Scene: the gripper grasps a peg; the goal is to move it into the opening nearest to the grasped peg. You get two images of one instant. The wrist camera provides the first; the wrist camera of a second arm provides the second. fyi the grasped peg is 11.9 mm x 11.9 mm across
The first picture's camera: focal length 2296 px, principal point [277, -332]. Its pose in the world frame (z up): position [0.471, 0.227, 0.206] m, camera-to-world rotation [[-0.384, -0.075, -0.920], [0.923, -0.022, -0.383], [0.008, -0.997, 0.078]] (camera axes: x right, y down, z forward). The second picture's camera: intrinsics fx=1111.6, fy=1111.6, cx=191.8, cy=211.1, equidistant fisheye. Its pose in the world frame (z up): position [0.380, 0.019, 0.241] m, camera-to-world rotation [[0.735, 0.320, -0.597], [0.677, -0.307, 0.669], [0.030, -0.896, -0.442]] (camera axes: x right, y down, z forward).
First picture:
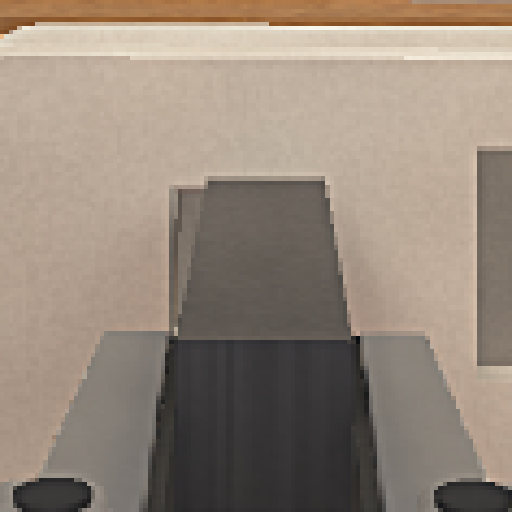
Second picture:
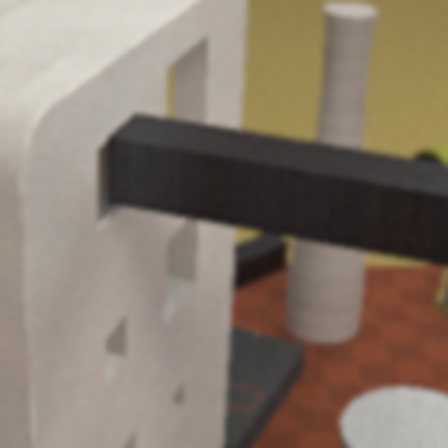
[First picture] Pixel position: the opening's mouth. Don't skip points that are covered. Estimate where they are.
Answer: [244, 262]

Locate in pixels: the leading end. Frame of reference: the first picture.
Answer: [265, 239]

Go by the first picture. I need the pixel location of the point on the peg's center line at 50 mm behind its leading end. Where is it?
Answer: [264, 348]

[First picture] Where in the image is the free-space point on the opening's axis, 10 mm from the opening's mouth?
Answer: [242, 280]

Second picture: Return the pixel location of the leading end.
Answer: [121, 157]

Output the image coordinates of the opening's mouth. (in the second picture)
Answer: [115, 174]

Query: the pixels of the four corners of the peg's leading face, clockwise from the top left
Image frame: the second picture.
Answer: [107, 137], [135, 112], [134, 176], [107, 203]

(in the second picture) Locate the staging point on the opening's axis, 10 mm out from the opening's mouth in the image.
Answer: [171, 184]

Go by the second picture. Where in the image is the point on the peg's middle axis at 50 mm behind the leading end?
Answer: [418, 209]

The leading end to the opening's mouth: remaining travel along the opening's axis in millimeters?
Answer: 0 mm

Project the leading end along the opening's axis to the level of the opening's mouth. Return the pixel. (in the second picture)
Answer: [120, 157]

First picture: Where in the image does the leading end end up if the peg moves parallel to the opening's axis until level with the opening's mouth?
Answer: [265, 238]

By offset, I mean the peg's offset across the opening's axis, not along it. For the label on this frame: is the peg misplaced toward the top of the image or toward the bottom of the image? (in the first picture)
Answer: Top

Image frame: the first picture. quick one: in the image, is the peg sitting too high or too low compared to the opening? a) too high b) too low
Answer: a

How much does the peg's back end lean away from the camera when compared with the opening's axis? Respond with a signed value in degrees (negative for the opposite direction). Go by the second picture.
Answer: 0
